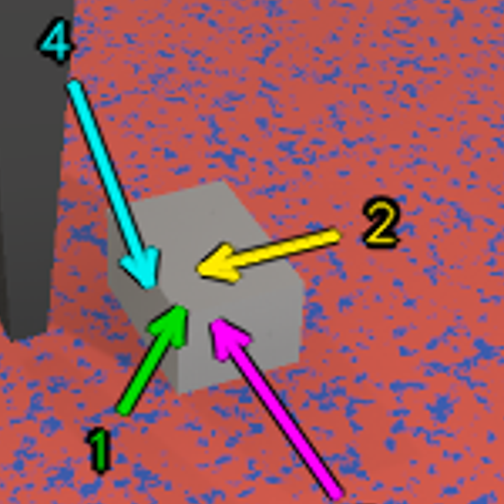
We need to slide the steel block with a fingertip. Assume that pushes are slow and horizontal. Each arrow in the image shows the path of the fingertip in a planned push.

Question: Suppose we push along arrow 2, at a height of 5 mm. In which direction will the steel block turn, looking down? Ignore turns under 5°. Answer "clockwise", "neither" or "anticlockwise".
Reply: anticlockwise
